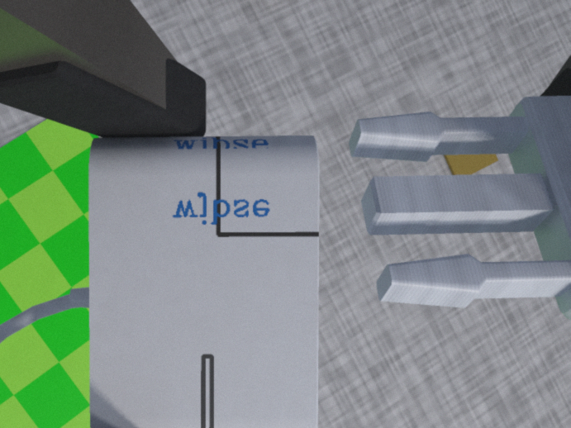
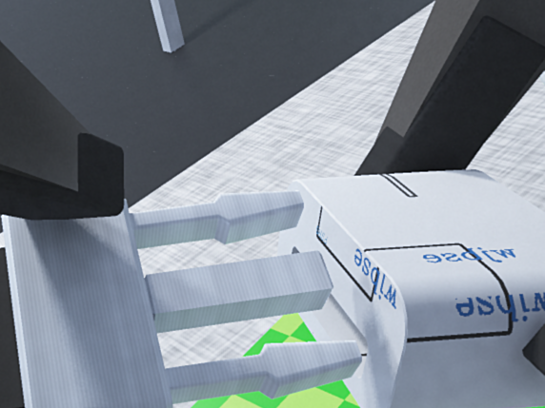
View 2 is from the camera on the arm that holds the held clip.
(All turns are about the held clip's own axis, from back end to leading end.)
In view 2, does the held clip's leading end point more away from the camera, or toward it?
away
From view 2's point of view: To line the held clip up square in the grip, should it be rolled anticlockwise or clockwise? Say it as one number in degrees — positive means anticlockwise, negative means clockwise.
-31
